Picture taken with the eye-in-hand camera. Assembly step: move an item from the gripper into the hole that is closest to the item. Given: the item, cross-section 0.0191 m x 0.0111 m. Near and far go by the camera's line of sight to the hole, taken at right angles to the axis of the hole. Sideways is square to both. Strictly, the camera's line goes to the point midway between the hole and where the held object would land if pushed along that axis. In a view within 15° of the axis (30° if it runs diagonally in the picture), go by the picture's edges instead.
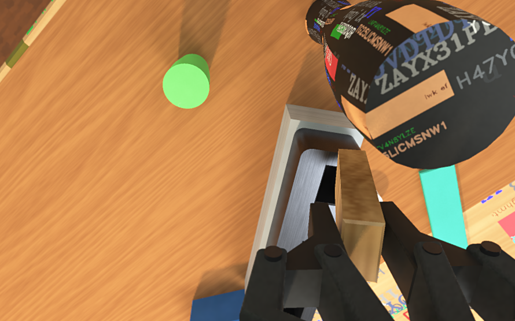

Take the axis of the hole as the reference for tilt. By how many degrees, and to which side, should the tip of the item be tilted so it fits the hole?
7° to the left
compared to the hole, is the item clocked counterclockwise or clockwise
counterclockwise
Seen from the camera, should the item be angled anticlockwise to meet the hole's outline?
No
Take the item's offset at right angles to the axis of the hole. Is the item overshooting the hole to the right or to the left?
right
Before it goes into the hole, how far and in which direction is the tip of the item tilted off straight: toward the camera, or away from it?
14° away from the camera
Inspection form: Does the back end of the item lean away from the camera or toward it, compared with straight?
The back end leans 14° toward the camera.
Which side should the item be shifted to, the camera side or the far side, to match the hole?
The far side, 11.6 mm.
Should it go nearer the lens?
No
